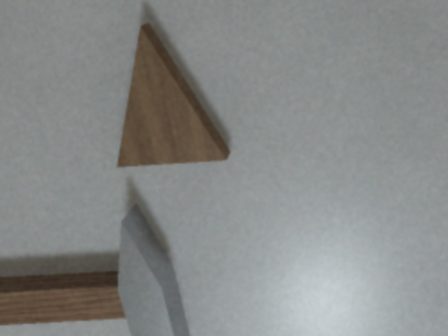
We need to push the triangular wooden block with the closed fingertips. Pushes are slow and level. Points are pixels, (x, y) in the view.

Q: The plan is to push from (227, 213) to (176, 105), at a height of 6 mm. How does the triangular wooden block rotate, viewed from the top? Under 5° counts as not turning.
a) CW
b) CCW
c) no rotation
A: b
